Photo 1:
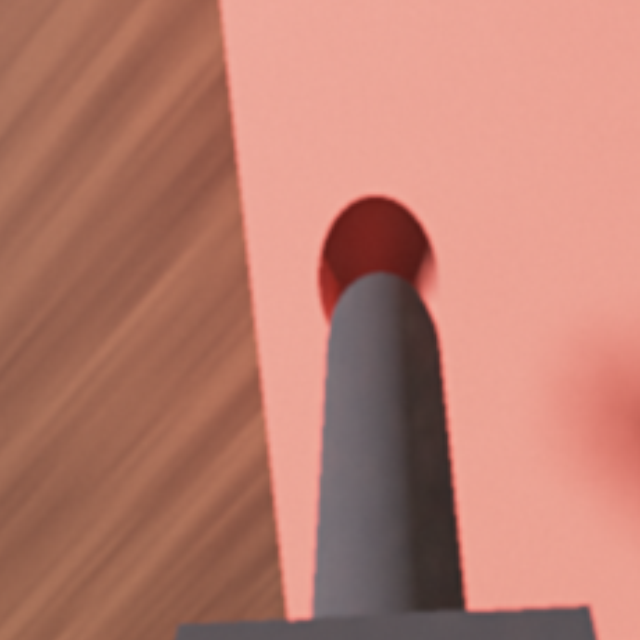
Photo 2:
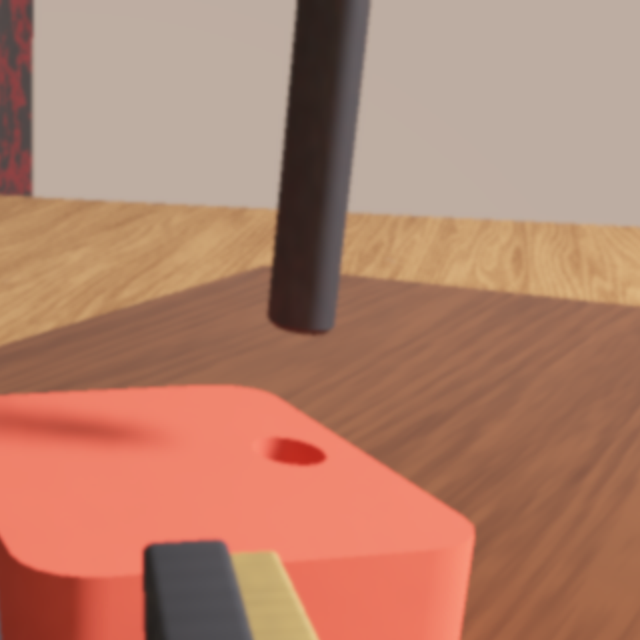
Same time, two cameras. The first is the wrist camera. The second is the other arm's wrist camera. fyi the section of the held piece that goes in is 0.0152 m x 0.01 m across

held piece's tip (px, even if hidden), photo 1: [383, 356]
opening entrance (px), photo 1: [378, 282]
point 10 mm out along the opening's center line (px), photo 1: [381, 315]
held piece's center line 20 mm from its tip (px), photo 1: [385, 444]
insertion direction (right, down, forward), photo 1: [-0.02, -0.51, 0.86]
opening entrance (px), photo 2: [288, 451]
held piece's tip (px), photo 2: [299, 327]
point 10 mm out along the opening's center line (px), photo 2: [293, 393]
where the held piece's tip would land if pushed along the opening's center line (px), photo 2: [289, 450]
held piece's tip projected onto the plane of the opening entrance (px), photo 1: [377, 283]

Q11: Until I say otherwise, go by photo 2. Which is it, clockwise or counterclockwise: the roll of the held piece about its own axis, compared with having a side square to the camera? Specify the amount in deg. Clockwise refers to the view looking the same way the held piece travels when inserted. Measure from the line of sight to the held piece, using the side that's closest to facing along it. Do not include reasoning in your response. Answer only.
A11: 23 degrees counterclockwise

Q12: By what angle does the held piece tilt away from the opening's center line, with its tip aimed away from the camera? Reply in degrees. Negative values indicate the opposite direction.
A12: -1
